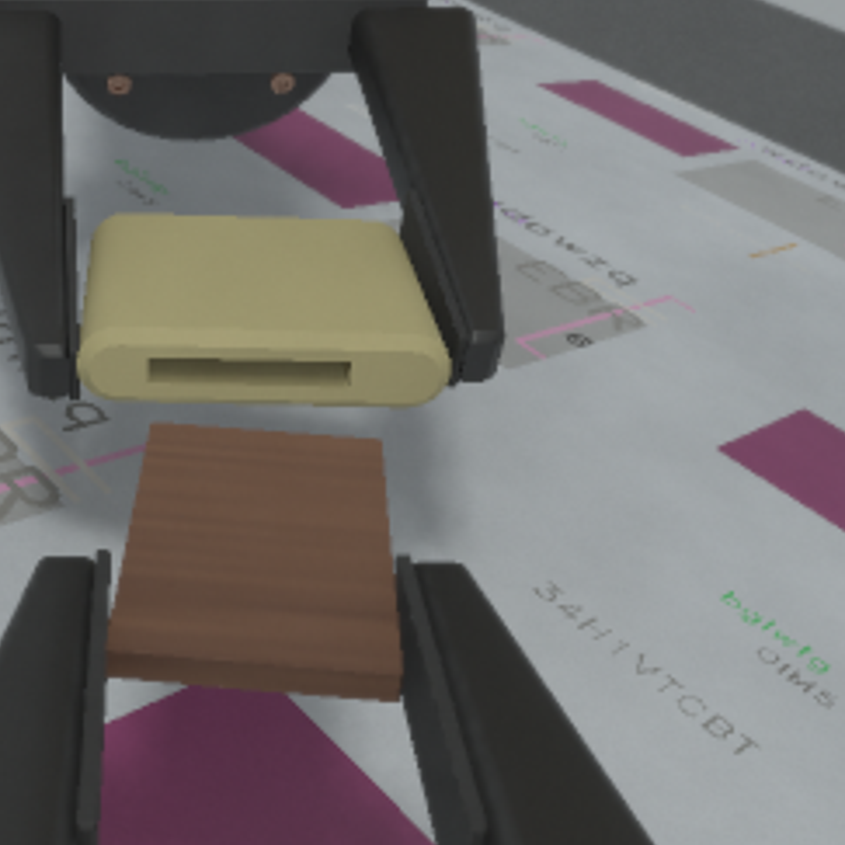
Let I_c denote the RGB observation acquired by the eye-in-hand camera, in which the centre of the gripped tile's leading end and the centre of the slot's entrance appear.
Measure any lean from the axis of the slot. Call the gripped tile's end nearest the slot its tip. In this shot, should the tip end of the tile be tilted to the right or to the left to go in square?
It should be tilted to the left.
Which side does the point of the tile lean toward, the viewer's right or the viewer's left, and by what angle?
The viewer's right, 6°
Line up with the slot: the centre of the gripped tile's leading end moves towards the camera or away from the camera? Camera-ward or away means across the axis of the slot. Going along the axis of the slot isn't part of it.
away
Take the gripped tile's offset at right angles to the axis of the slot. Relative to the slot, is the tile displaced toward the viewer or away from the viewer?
Toward the viewer
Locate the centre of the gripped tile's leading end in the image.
(264, 442)
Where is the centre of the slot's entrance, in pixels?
(248, 372)
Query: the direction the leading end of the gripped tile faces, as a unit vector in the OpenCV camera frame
[0.08, -0.38, 0.92]
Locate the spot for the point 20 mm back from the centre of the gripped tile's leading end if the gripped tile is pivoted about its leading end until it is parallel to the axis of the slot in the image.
(278, 543)
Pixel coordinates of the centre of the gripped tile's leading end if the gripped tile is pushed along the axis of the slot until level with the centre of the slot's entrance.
(252, 346)
